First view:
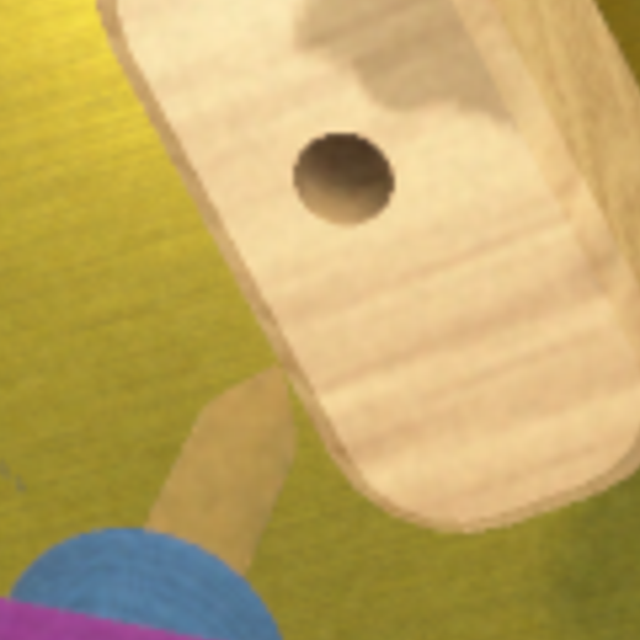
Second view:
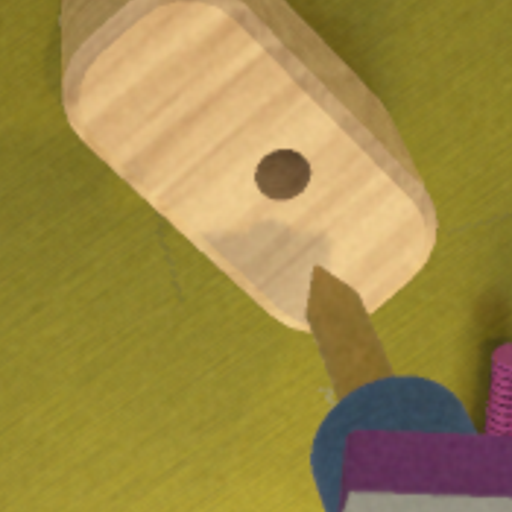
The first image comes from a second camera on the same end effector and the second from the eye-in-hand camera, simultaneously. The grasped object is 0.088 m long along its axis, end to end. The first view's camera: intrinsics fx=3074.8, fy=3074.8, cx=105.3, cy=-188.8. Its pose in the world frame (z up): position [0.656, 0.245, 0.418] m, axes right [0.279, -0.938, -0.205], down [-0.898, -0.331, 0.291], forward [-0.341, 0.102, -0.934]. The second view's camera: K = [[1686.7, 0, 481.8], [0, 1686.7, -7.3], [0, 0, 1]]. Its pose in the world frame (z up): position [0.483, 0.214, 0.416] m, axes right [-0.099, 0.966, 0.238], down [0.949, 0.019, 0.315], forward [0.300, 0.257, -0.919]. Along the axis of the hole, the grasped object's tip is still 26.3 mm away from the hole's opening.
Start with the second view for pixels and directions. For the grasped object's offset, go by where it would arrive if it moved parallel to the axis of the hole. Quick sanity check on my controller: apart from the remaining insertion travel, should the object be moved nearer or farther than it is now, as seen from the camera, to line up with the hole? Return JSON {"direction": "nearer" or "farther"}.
{"direction": "farther"}

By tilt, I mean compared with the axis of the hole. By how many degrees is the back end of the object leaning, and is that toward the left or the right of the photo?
3°, toward the right.

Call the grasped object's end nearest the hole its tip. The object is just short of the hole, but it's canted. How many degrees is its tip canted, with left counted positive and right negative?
+3°

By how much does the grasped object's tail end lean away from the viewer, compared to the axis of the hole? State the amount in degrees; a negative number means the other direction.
2

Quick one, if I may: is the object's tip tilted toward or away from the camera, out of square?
Toward
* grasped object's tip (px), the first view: (276, 371)
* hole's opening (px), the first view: (343, 179)
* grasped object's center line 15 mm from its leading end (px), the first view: (222, 489)
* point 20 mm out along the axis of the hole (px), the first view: (300, 311)
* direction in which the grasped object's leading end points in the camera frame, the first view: [0.25, -0.26, 0.93]
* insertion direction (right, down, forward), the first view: [0.20, -0.29, 0.93]
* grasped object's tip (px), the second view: (317, 268)
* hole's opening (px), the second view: (283, 174)
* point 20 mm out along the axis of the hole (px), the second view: (306, 249)
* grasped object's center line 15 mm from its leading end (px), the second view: (347, 340)
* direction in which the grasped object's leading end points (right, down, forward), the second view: [-0.29, -0.33, 0.90]
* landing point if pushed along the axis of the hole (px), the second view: (285, 167)
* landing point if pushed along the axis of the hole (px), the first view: (336, 191)
